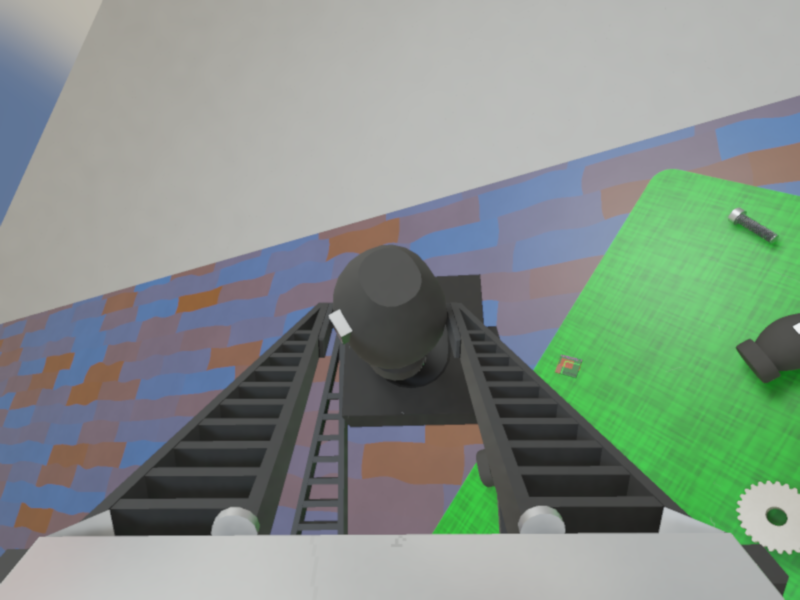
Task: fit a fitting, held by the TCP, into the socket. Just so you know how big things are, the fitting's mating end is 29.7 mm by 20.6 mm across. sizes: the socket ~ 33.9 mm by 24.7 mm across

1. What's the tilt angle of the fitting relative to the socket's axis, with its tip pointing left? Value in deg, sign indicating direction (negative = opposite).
5.5
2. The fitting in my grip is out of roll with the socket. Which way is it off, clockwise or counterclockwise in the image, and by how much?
Counterclockwise, by 30.7°.
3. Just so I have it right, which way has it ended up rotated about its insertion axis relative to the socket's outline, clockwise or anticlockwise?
Anticlockwise
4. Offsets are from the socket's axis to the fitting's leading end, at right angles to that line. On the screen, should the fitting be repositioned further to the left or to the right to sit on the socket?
It should be repositioned further to the right.
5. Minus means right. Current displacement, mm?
7 mm
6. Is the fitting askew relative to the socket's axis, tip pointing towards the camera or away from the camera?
Away
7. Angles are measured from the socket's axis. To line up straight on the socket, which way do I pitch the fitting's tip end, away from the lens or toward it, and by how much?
Toward the lens, 5.2°
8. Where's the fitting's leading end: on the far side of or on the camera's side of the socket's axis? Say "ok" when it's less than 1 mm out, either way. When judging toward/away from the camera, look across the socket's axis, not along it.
ok
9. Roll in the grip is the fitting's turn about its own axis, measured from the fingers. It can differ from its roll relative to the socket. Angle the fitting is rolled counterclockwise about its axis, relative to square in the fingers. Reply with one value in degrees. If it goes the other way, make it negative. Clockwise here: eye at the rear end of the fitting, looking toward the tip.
30.7
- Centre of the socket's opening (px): [411, 337]
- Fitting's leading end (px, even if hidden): [389, 340]
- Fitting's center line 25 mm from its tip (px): [389, 314]
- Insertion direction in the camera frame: [0.10, 0.44, 0.89]
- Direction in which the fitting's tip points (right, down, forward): [-0.02, 0.38, 0.93]
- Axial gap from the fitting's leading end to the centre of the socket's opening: 3 mm
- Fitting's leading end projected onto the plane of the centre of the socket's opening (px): [390, 343]
